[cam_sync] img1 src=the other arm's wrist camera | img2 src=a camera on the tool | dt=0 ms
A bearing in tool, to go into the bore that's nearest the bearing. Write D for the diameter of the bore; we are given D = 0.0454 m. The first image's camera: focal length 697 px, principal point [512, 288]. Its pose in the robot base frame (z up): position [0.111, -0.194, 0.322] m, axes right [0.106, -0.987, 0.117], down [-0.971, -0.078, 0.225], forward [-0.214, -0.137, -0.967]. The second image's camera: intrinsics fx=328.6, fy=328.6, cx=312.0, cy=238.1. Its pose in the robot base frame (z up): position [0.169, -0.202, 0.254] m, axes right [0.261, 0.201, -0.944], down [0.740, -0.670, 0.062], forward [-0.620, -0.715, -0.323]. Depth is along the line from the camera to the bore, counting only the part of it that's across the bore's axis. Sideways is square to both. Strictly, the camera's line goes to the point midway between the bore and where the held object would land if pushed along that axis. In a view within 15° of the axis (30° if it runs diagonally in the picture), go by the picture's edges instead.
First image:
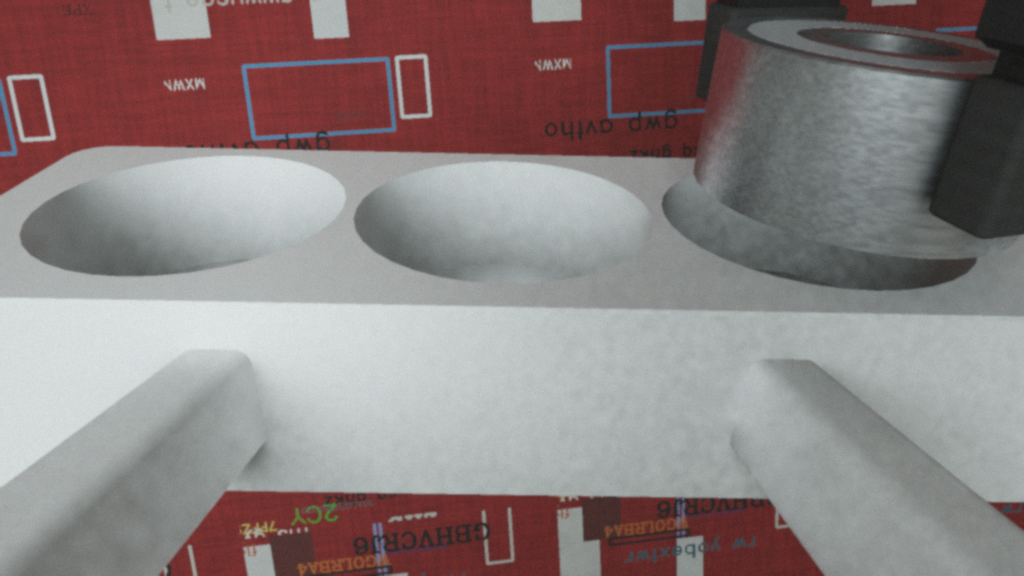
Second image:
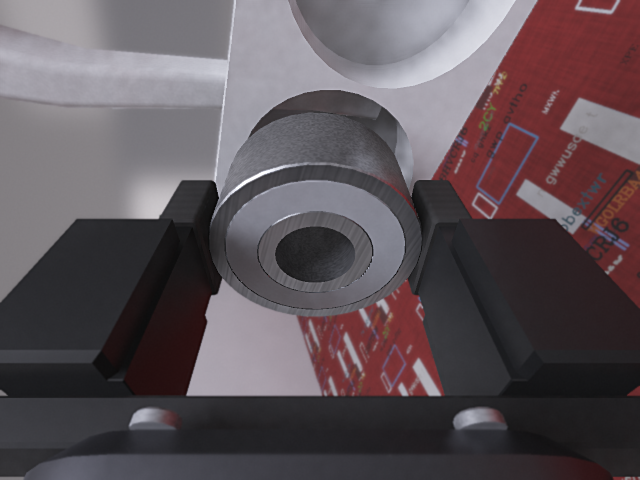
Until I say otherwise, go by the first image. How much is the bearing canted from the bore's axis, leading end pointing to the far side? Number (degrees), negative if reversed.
-2
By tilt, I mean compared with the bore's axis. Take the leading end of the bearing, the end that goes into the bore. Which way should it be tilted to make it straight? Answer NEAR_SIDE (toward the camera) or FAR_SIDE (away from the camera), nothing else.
FAR_SIDE
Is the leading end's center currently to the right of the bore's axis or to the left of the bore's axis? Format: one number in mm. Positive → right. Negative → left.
3.8
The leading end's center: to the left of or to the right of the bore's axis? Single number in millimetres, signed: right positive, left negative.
3.8
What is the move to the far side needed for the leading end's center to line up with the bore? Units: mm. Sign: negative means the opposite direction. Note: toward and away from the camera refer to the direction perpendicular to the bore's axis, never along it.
0.7
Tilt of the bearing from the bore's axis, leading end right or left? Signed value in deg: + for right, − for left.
-2
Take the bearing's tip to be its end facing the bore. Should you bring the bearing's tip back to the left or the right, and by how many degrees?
The right, 2°
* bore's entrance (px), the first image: [810, 217]
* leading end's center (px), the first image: [845, 191]
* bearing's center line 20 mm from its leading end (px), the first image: [889, 51]
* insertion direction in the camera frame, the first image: [-0.02, 0.87, 0.50]
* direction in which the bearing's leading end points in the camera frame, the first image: [-0.06, 0.87, 0.49]
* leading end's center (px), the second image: [314, 198]
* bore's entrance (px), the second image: [326, 179]
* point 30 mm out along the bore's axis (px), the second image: [331, 257]
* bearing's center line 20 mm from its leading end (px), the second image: [315, 253]
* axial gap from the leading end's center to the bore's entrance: 5.4 mm
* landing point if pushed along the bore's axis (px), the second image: [314, 187]
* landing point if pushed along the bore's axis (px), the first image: [836, 224]
